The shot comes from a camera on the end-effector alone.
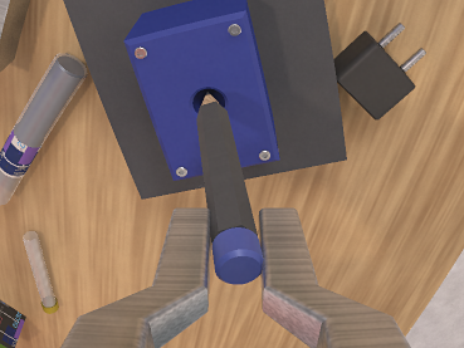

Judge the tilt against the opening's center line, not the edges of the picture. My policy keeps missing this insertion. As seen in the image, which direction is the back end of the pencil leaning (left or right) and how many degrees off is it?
Right, 7 degrees

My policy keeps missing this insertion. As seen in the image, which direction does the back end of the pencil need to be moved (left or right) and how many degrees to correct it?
Left, 7 degrees

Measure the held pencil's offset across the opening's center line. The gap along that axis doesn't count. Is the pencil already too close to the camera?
Yes

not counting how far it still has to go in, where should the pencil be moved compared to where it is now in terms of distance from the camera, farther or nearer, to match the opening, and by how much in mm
farther, 5.7 mm

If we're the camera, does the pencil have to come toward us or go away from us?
away from us

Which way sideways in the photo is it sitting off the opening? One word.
left

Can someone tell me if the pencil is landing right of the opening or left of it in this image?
It's landing left of it.

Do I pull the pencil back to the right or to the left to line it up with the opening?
right
